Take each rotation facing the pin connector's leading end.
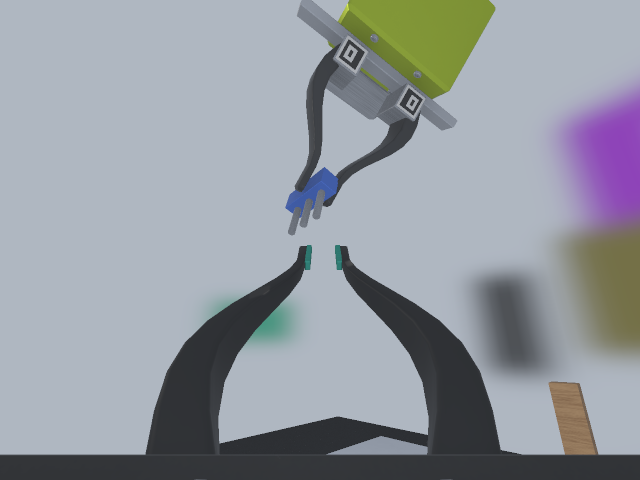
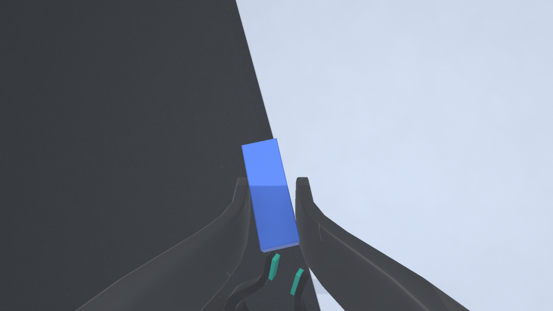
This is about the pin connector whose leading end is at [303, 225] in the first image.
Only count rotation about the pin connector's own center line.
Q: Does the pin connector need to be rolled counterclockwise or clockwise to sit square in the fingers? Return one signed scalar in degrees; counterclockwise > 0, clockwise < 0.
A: 12
